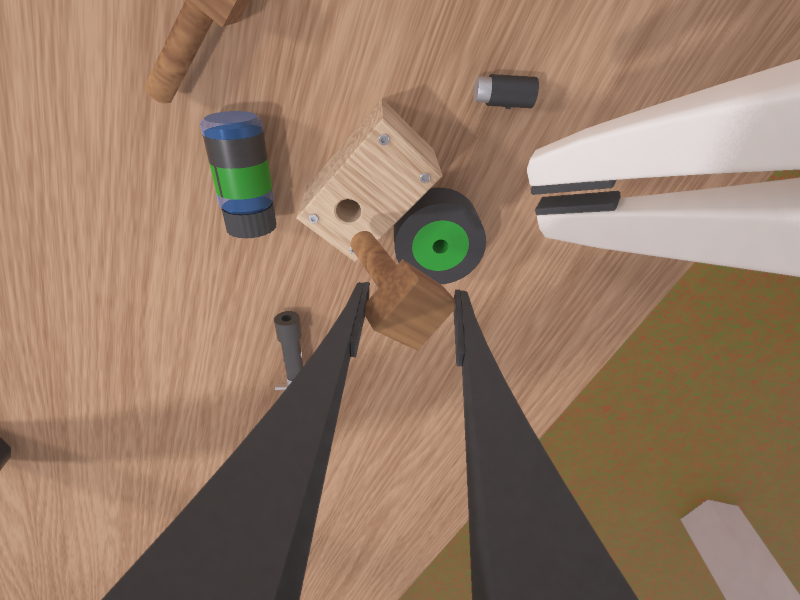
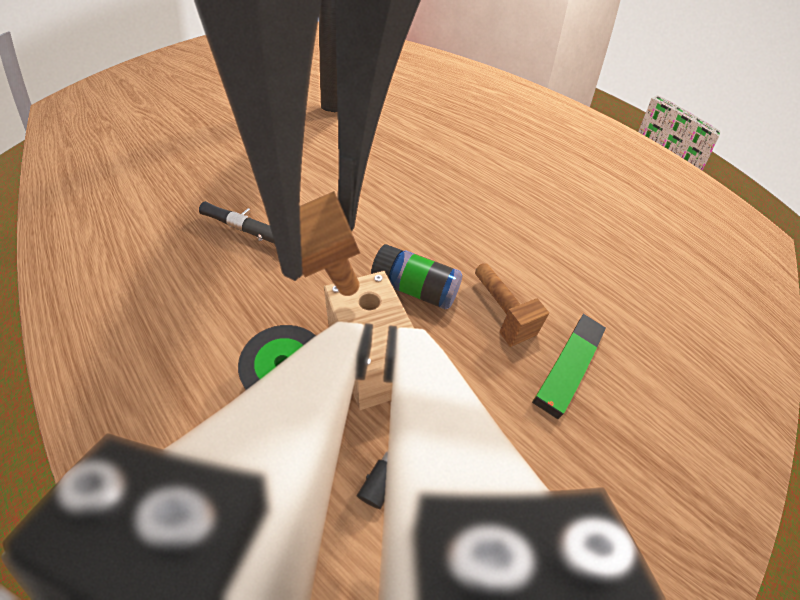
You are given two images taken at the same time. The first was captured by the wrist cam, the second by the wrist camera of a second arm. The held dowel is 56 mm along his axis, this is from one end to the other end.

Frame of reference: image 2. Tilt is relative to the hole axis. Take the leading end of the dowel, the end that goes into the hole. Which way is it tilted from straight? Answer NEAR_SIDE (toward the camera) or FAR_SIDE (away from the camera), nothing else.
FAR_SIDE
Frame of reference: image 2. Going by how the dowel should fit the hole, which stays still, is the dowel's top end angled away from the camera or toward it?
The top end is angled 18.1 degrees toward the camera.
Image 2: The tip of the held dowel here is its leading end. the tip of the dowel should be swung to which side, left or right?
left
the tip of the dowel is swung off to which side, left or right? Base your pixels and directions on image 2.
right
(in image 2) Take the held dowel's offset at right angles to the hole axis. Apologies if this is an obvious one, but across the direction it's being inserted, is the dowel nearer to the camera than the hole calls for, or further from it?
nearer
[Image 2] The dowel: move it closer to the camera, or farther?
Farther
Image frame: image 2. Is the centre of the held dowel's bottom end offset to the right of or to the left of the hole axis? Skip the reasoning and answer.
Left
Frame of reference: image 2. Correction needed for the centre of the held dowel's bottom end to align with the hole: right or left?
Right
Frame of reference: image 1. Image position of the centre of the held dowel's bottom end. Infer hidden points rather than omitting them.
[361, 240]
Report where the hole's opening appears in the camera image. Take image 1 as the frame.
[348, 211]
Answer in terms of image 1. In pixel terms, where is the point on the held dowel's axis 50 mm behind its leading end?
[410, 307]
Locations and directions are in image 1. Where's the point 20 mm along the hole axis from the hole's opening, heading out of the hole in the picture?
[346, 232]
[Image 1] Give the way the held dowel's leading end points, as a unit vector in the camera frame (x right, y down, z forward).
[-0.40, -0.55, 0.73]
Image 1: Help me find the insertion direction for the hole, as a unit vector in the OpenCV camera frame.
[-0.04, -0.58, 0.81]
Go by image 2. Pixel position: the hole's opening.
[369, 300]
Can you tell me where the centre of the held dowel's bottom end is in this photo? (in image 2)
[349, 286]
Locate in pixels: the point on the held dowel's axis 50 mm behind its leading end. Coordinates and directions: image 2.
[319, 233]
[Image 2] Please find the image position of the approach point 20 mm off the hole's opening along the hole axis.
[369, 273]
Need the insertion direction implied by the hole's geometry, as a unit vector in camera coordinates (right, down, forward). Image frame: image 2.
[-0.07, 0.65, 0.76]
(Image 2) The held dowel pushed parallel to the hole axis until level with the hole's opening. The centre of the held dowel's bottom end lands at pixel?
[349, 302]
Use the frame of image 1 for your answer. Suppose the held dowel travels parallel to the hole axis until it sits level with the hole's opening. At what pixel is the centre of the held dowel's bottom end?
[362, 228]
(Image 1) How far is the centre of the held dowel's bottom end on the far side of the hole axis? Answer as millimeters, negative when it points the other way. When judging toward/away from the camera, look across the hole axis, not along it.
+7.4
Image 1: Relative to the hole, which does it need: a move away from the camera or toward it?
toward
